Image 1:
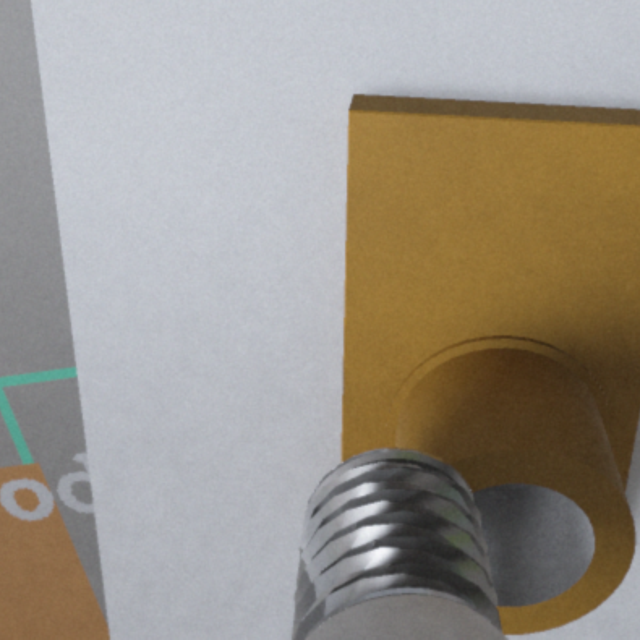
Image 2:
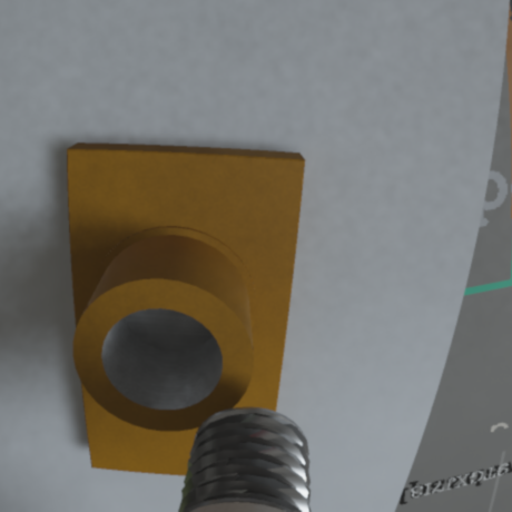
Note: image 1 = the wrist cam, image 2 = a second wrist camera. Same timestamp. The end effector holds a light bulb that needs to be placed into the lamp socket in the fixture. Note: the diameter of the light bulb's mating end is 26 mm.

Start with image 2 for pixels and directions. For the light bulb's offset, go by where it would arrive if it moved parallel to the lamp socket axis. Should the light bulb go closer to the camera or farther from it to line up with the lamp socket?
Closer
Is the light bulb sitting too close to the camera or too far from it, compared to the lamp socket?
Too far
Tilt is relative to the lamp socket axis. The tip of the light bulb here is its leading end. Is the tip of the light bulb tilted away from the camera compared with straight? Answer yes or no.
no
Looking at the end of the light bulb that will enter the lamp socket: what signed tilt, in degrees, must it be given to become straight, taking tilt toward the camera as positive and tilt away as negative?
-4.2°
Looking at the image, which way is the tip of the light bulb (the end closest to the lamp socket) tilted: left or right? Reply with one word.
right
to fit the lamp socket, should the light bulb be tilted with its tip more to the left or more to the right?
left
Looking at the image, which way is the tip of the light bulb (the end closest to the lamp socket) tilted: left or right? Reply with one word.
right
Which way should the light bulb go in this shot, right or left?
It should go left.
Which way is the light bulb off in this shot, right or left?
It's off to the right.
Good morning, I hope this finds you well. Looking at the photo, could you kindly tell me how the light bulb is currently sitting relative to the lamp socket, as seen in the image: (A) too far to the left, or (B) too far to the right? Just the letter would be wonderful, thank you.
B
